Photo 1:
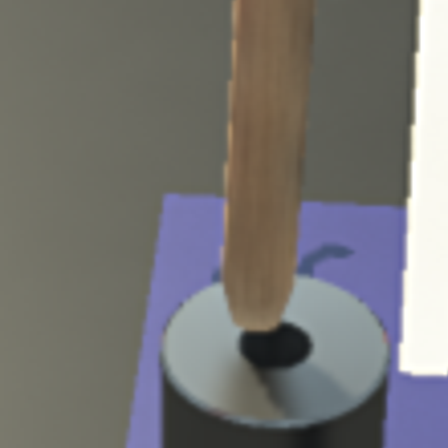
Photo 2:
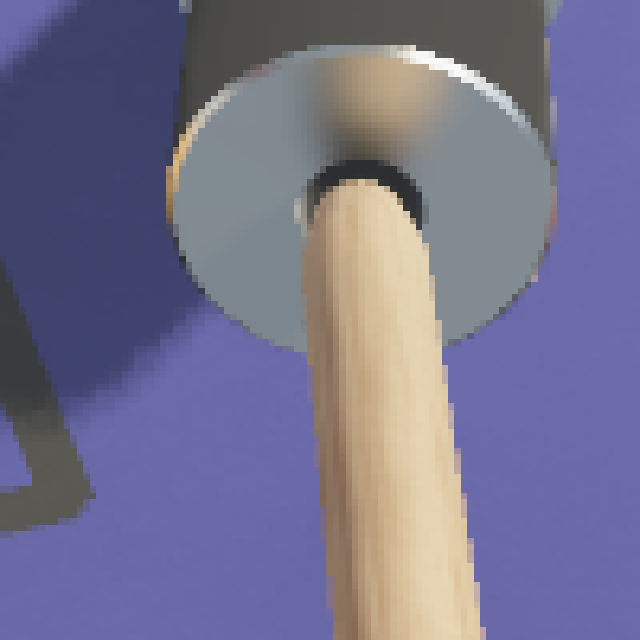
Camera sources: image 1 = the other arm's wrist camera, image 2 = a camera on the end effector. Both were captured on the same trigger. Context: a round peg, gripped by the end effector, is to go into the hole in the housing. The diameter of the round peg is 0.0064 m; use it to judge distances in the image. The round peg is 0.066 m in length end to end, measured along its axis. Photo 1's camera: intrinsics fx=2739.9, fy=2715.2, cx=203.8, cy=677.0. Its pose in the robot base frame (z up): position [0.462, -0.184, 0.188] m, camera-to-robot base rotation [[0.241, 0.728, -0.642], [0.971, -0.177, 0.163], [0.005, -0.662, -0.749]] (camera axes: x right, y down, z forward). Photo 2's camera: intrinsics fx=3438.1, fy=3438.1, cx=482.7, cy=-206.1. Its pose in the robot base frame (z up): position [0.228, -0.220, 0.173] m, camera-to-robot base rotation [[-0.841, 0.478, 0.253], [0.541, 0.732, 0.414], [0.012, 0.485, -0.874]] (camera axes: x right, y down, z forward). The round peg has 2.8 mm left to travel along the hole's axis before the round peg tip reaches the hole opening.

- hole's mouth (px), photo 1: [275, 345]
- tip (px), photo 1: [256, 316]
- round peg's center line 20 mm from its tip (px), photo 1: [268, 119]
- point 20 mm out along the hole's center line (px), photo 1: [281, 162]
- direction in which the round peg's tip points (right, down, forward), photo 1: [-0.04, 0.72, 0.69]
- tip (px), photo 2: [358, 216]
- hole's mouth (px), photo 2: [361, 211]
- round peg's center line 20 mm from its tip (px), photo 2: [389, 475]
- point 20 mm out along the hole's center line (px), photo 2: [353, 466]
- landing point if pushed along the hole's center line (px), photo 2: [359, 183]
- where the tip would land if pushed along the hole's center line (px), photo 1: [255, 341]
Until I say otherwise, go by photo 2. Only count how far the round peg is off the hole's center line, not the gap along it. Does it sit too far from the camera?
No.
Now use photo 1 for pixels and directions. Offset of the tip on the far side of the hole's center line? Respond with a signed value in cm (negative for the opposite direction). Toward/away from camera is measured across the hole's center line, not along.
0.04
